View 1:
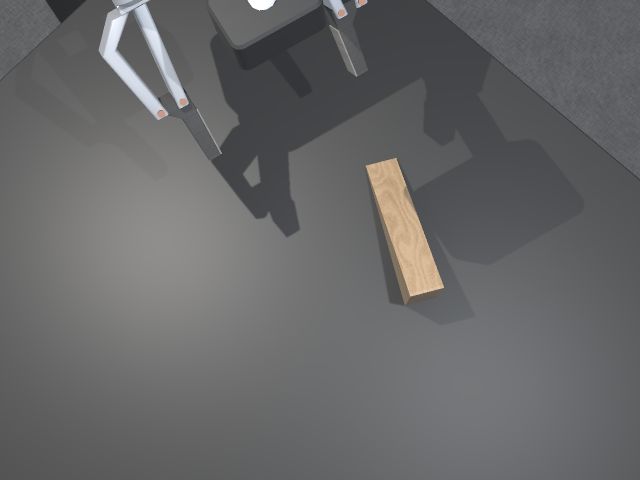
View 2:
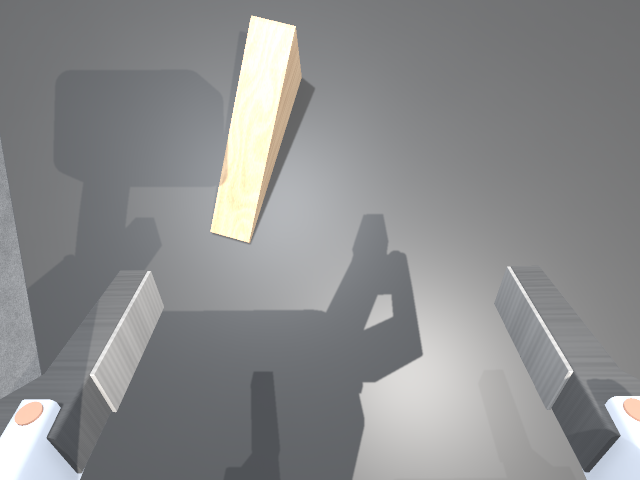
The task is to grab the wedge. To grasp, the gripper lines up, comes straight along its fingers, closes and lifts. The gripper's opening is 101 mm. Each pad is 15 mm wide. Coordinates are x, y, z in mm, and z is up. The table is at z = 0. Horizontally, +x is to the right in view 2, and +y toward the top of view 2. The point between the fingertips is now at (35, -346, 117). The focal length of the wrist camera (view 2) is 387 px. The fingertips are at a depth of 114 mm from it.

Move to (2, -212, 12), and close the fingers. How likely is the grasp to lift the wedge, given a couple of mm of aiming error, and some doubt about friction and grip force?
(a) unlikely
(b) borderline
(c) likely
c
